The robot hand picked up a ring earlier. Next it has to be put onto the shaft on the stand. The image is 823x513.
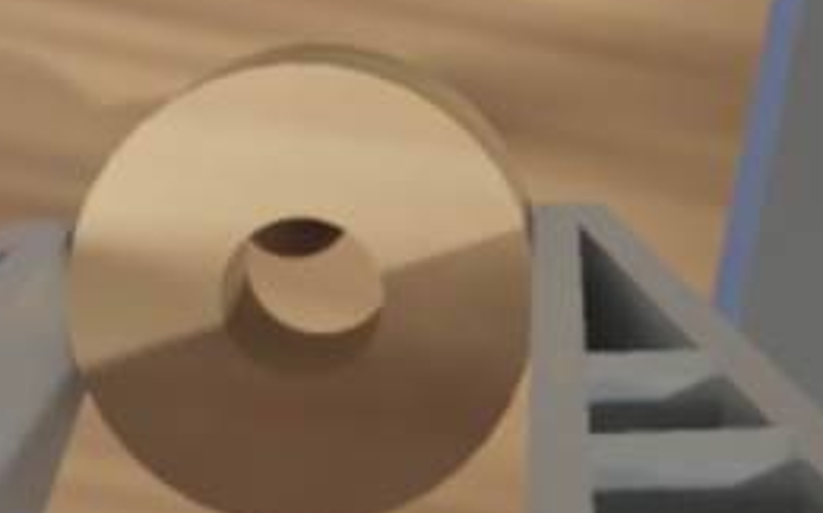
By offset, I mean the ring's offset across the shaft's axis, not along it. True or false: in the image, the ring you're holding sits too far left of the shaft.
False
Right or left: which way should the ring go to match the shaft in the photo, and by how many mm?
Left, 3.4 mm
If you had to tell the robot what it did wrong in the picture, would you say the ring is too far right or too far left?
I'd say it's too far right.
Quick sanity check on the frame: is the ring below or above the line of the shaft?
Below
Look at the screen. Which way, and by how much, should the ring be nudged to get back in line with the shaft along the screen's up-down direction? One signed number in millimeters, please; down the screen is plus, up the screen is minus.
-0.9 mm
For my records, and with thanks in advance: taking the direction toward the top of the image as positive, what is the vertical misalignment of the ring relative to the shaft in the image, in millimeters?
-0.9 mm
